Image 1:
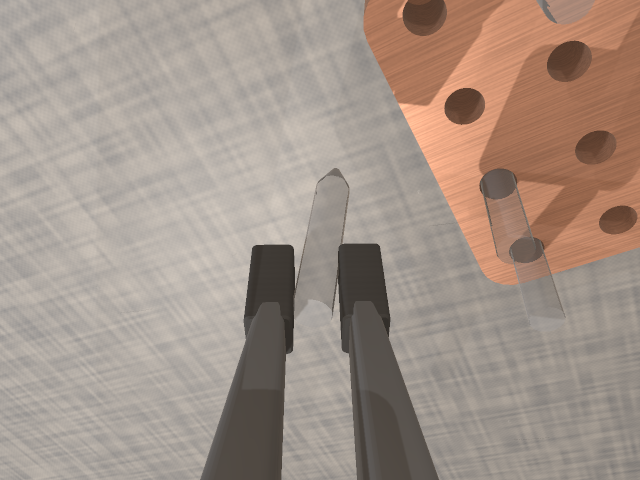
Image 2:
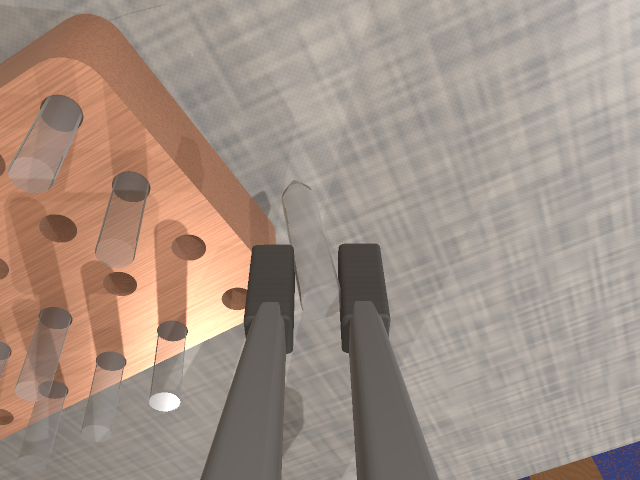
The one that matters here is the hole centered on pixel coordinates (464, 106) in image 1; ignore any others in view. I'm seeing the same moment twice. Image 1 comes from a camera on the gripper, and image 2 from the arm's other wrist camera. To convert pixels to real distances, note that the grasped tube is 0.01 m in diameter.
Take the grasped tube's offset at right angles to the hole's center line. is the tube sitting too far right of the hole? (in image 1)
no
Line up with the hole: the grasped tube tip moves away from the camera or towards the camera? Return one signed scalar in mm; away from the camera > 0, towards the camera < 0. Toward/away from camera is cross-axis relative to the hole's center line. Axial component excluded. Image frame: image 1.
-18.7
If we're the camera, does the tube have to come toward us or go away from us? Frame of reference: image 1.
toward us
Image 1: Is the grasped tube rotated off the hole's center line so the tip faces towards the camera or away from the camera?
towards
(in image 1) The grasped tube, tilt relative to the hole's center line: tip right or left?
right
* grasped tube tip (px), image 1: [335, 171]
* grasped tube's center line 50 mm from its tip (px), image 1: [315, 291]
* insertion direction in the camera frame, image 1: [0.08, -0.62, 0.78]
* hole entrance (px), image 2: [188, 247]
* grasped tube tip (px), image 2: [294, 183]
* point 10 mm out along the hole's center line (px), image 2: [187, 267]
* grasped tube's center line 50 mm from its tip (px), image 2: [317, 283]
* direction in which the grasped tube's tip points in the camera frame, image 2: [-0.15, -0.56, 0.81]
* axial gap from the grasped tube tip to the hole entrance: 0.3 mm
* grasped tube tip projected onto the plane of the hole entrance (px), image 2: [294, 183]
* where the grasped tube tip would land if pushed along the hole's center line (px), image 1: [335, 170]
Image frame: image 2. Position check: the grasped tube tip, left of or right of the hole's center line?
right
